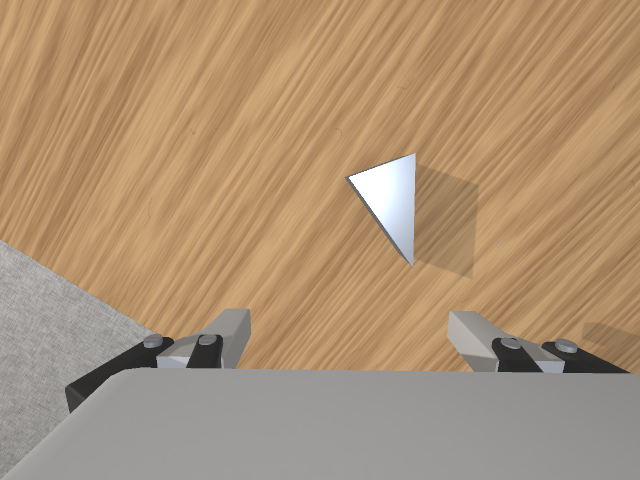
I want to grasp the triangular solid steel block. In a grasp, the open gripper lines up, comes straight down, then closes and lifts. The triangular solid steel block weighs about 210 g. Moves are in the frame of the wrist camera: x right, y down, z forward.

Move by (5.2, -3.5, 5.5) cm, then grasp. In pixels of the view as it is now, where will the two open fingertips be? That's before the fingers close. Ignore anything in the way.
(366, 231) and (495, 232)

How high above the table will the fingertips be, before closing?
1.2 cm

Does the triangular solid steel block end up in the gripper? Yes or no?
Yes

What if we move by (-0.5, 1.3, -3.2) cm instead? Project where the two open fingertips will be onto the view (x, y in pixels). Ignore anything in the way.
(199, 409) and (485, 413)

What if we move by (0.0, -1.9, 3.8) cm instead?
(269, 262) and (413, 263)

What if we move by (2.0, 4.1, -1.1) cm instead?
(304, 457) and (524, 461)
